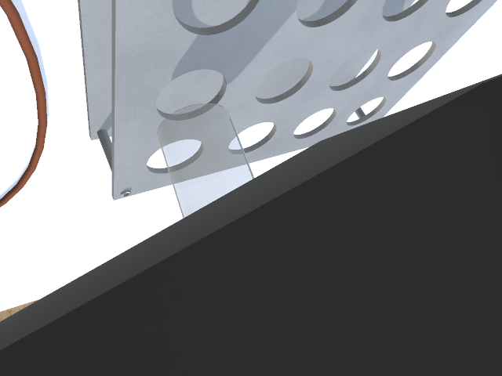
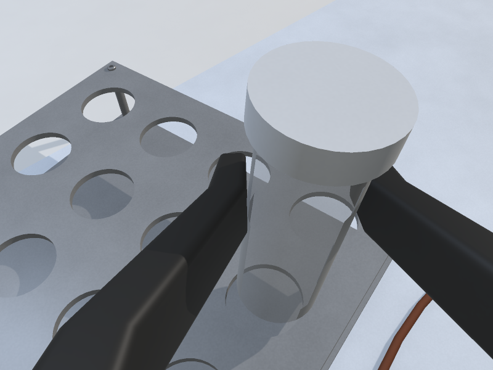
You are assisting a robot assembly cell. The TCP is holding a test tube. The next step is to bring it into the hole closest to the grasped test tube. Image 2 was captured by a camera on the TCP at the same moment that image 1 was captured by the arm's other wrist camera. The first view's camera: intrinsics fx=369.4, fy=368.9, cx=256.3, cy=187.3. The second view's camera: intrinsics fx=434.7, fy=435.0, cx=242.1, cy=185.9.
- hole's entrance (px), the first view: [192, 96]
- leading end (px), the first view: [193, 123]
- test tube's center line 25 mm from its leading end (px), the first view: [214, 185]
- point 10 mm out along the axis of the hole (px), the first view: [203, 118]
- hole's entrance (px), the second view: [264, 298]
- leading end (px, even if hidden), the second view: [276, 284]
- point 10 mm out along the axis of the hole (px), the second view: [264, 285]
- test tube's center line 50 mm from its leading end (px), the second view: [302, 192]
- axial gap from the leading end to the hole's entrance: 9.7 mm
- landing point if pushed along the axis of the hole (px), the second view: [275, 297]
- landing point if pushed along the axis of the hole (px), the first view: [183, 102]
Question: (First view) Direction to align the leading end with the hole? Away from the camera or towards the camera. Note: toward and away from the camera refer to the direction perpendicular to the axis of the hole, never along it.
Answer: towards
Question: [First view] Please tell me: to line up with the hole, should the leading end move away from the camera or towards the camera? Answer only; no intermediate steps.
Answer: towards
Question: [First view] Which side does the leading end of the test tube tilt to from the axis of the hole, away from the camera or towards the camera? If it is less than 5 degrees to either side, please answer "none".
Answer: none
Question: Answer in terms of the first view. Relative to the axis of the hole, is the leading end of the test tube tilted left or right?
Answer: right
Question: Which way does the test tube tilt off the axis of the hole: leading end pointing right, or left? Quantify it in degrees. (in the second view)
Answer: left, 6 degrees
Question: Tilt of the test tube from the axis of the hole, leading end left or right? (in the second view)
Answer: left
